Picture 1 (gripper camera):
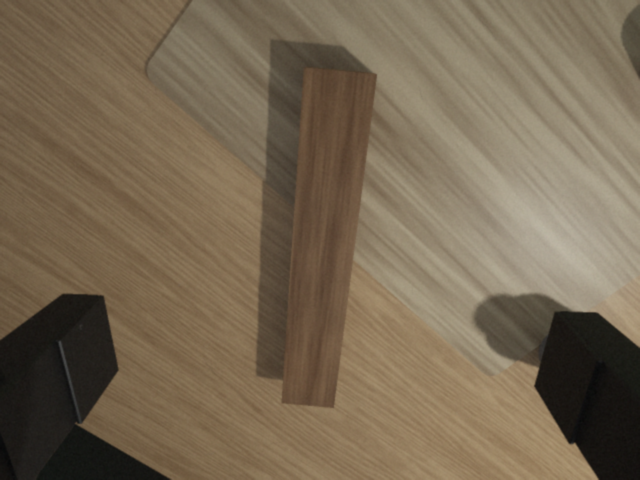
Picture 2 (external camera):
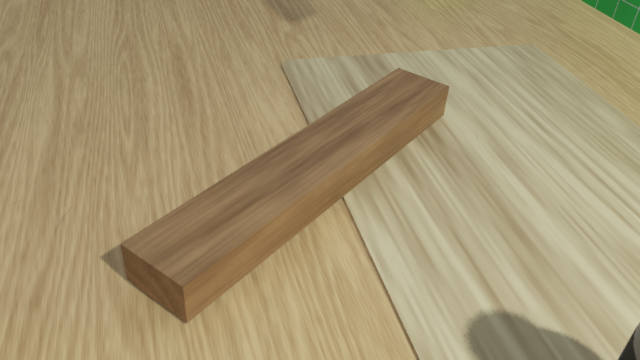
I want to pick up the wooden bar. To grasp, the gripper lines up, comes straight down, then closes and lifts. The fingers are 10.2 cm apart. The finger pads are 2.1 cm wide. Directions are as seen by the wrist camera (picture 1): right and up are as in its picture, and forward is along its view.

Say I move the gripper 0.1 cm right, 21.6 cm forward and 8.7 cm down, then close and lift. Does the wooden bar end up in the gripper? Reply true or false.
true
